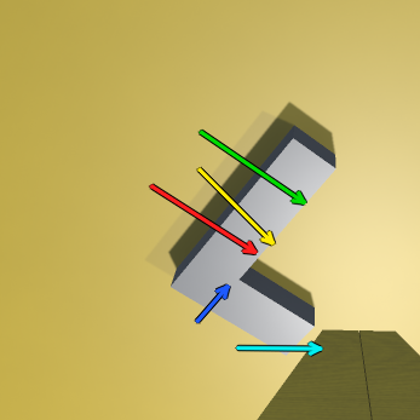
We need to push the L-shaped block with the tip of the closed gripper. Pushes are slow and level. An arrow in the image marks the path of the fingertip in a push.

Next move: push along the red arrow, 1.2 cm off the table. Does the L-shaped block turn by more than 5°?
No.
